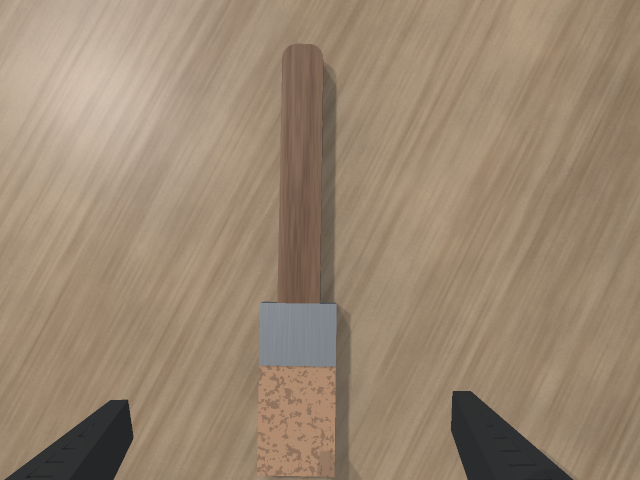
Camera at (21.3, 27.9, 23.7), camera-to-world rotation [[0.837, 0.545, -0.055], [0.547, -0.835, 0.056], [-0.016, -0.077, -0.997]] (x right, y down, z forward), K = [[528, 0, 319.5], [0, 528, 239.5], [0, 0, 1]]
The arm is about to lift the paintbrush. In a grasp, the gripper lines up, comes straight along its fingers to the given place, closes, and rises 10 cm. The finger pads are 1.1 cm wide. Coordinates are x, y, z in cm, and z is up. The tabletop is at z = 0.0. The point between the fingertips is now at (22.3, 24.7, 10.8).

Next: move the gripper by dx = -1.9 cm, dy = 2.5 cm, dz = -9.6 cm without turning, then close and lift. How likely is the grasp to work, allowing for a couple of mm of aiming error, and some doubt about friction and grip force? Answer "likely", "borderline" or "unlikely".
borderline

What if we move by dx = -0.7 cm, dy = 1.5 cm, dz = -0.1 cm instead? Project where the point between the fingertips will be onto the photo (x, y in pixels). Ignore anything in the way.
(299, 346)

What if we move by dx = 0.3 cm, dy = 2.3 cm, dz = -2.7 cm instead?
(348, 329)
